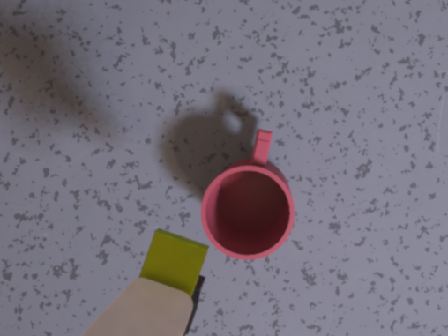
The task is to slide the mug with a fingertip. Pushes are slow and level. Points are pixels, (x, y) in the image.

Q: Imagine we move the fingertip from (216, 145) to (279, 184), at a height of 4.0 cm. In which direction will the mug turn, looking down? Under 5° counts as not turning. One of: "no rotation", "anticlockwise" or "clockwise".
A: clockwise
